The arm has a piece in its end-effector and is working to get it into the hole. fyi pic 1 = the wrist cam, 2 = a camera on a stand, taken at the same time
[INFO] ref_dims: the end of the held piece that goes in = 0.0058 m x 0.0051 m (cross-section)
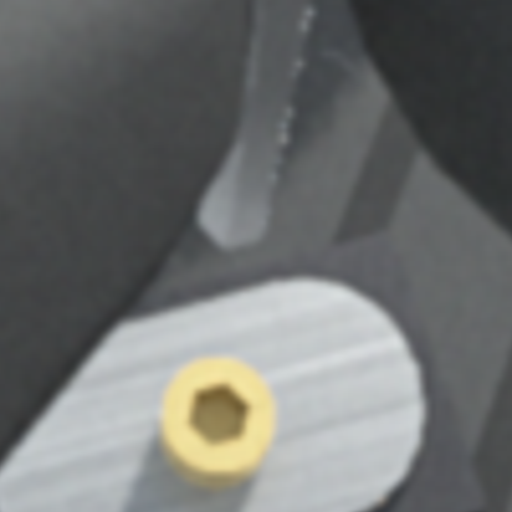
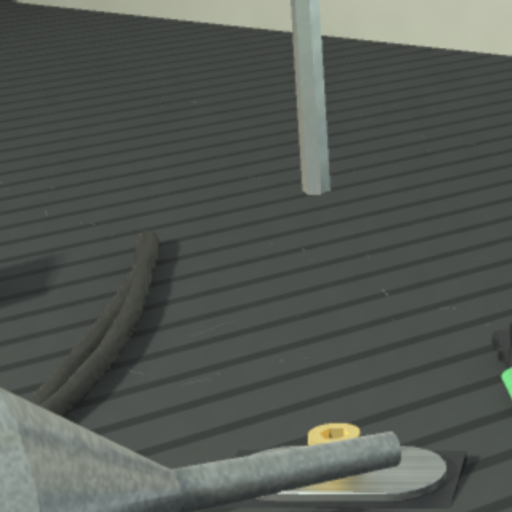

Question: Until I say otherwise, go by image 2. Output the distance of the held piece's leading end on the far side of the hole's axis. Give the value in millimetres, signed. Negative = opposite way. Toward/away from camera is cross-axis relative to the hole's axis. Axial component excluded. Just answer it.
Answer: -3.6
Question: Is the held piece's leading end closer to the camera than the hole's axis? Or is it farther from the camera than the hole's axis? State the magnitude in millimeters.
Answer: closer, 3.6 mm
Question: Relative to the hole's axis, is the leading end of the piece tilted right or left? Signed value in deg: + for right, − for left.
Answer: -0.6
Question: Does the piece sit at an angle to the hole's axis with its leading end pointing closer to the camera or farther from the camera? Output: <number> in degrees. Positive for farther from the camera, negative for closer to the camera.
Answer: 0.1
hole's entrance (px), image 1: (218, 414)
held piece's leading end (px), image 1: (234, 215)
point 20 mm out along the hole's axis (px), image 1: (230, 365)
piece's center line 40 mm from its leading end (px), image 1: (265, 24)
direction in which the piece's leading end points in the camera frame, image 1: [0.00, 0.50, 0.87]
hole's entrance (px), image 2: (333, 433)
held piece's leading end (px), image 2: (316, 192)
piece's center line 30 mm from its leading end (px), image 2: (307, 49)
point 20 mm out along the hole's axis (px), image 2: (327, 347)
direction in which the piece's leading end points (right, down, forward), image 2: [0.03, 0.94, 0.33]
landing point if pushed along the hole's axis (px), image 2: (334, 439)
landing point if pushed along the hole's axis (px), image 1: (201, 382)
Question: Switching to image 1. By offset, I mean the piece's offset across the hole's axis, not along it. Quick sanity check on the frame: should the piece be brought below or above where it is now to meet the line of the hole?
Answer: Below
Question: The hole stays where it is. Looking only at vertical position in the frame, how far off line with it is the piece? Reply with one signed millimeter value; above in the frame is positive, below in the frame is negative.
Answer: +3.2 mm
